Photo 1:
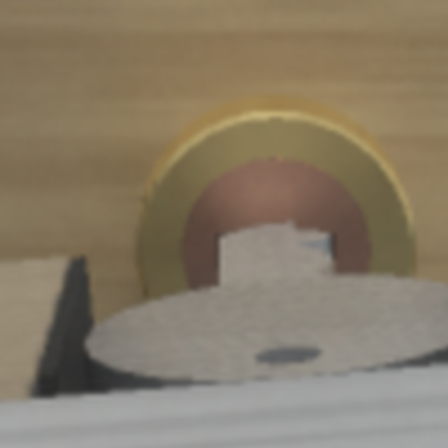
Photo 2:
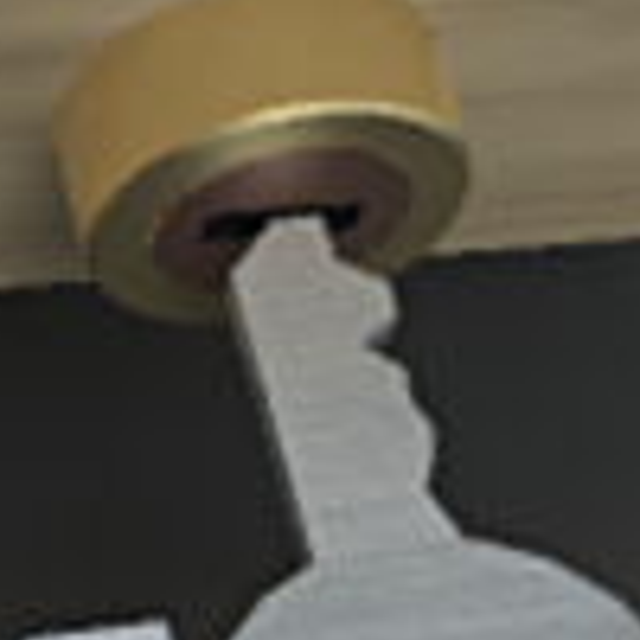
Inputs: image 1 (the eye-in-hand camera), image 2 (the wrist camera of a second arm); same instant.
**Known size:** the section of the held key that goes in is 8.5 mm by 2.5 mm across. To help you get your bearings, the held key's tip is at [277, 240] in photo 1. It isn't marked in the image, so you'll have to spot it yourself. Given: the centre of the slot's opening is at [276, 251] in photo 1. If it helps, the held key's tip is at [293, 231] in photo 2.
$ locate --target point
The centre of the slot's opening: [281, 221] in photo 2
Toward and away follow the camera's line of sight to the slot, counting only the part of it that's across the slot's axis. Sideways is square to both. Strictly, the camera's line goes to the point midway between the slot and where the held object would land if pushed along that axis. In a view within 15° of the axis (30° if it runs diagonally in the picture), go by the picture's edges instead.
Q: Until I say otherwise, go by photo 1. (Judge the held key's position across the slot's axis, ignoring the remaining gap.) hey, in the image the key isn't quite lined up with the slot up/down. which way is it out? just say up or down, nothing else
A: up

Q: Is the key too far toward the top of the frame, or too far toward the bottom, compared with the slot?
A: Too far toward the top

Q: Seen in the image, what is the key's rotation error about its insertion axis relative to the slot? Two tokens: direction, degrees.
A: anticlockwise 5

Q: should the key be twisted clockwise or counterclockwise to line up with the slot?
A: clockwise
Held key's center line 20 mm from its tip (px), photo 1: [283, 301]
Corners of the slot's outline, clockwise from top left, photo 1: [217, 232], [334, 232], [334, 269], [217, 269]
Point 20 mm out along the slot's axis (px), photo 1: [282, 313]
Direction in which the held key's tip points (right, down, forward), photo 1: [0.07, -0.08, 0.99]
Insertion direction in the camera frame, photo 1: [0.07, -0.08, 0.99]
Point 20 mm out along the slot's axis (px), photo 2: [373, 533]
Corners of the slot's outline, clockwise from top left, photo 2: [208, 213], [366, 201], [352, 230], [196, 242]
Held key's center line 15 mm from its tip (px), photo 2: [362, 463]
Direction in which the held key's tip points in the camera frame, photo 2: [-0.11, -0.83, 0.54]
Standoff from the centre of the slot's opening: 0.1 cm
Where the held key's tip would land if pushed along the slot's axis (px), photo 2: [286, 210]
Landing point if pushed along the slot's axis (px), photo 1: [276, 236]

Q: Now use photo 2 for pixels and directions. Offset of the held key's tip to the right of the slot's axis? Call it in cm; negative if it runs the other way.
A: 0.0
